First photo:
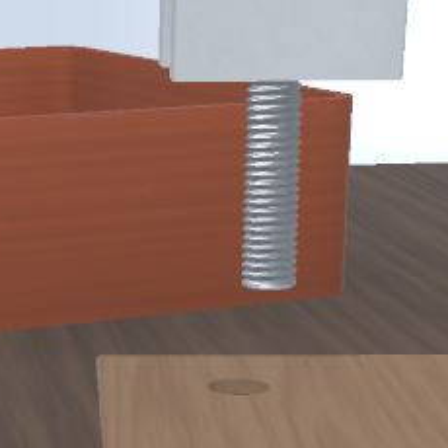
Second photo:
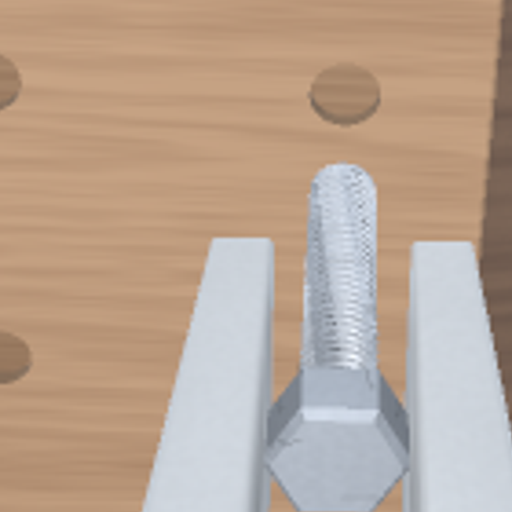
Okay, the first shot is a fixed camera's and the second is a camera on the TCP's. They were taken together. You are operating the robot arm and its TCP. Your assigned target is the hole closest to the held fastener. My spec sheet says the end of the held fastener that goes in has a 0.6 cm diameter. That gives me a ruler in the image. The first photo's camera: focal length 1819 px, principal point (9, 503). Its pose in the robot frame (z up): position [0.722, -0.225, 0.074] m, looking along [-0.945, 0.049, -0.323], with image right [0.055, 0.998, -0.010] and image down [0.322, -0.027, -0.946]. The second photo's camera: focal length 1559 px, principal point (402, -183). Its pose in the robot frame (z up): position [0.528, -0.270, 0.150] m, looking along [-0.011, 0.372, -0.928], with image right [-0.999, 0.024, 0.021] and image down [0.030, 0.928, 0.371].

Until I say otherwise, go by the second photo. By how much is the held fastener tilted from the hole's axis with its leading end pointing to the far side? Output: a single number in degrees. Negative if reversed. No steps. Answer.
0
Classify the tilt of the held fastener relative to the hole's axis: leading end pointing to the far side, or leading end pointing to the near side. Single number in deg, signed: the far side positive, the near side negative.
0
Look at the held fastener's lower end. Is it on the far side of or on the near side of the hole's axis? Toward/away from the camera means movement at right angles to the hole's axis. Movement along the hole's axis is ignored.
far side
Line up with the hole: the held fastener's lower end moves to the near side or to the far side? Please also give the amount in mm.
near side, 2.8 mm
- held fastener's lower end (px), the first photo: (268, 284)
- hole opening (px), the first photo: (238, 386)
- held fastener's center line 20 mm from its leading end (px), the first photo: (274, 94)
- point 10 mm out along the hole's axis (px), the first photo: (241, 296)
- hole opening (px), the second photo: (345, 95)
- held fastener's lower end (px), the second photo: (342, 189)
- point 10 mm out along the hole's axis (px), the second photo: (343, 154)
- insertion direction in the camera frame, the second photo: [-0.02, -0.37, 0.93]
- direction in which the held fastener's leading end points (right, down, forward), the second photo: [-0.02, -0.37, 0.93]
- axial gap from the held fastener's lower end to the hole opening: 11.3 mm
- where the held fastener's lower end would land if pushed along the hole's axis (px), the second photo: (344, 120)
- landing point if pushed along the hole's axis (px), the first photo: (264, 386)
